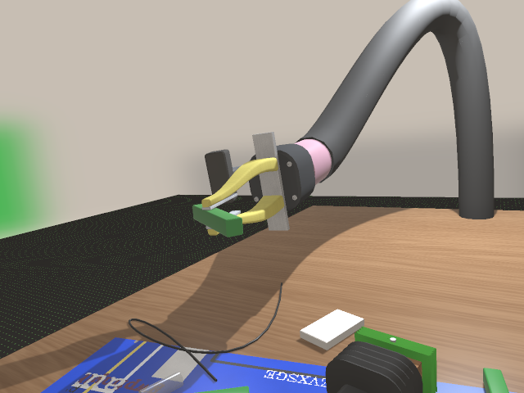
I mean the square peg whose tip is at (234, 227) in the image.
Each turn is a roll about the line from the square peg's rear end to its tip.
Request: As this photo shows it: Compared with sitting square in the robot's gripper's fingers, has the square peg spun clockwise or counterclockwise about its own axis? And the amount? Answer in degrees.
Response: clockwise, 7.3 degrees
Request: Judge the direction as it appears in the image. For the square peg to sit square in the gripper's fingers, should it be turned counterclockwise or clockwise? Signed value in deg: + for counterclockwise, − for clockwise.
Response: 7.3
